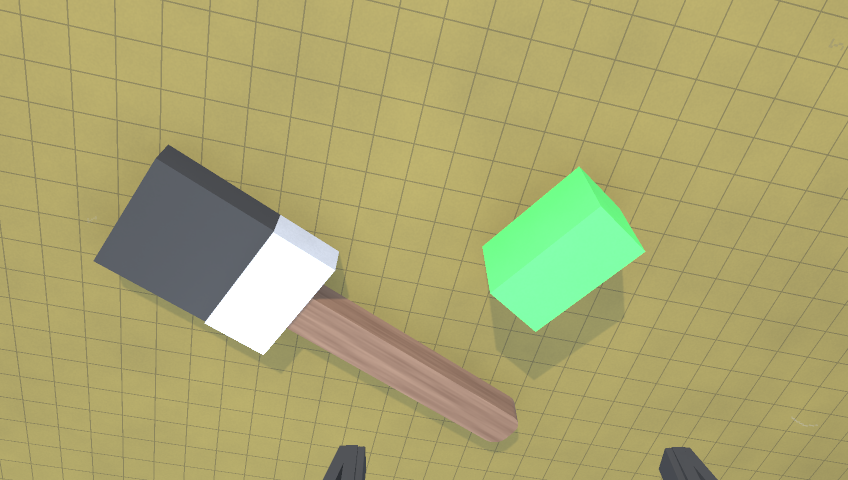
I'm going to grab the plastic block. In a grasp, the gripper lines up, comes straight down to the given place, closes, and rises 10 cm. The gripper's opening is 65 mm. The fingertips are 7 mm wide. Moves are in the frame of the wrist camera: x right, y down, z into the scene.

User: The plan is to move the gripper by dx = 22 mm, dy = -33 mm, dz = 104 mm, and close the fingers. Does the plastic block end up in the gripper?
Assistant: No

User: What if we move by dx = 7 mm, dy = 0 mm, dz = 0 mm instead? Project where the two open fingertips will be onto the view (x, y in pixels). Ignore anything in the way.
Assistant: [399, 455] and [693, 456]

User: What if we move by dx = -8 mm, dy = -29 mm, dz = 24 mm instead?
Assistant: [344, 311] and [595, 313]
